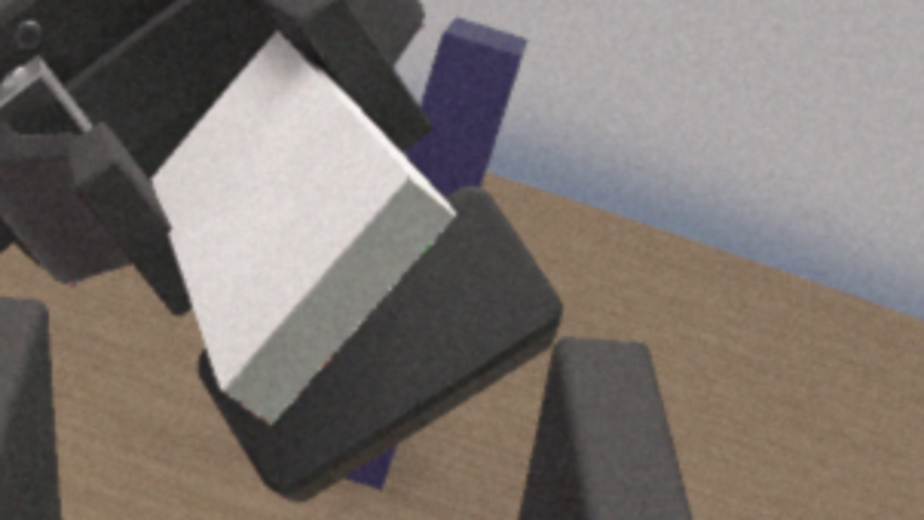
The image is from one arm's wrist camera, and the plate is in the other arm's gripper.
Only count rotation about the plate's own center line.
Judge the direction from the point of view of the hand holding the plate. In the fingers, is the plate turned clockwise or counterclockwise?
Clockwise
